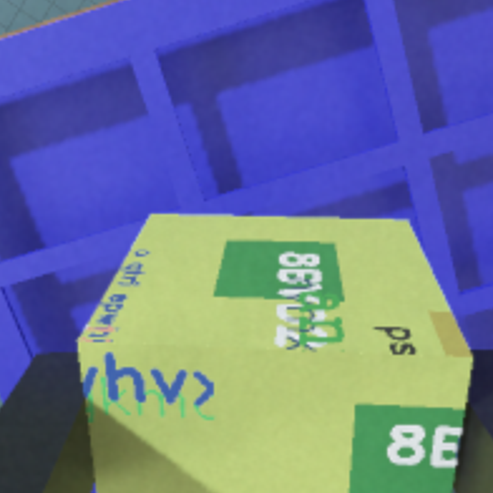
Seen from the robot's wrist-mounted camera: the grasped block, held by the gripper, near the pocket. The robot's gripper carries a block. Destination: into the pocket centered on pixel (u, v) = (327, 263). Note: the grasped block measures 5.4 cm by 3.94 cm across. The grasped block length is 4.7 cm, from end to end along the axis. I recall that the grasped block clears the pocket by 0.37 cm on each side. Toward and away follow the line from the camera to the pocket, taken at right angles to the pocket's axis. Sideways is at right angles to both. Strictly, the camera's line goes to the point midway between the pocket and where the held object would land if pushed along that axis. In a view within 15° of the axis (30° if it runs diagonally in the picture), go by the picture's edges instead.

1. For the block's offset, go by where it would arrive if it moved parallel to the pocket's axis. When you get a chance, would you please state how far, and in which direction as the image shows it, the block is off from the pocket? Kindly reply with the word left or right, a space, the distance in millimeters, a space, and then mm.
left 16 mm
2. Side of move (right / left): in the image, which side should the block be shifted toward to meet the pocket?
Right
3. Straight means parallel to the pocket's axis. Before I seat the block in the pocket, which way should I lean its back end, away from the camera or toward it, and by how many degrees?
Toward the camera, by 4.2 degrees.
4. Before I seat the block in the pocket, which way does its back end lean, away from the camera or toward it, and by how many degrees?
Away from the camera, by 4.2 degrees.
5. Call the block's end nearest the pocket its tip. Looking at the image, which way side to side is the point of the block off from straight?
Right
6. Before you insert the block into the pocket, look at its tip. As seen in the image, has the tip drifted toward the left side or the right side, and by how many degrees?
The right side, 9.0 degrees
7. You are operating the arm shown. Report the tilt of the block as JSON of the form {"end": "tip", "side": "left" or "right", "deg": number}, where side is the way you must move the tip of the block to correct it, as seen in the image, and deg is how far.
{"end": "tip", "side": "left", "deg": 9.0}
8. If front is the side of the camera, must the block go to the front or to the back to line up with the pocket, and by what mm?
To the back, 18 mm.
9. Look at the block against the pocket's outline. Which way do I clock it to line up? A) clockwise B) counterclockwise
B
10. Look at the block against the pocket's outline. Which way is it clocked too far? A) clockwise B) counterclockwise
A
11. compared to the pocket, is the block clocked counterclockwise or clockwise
clockwise
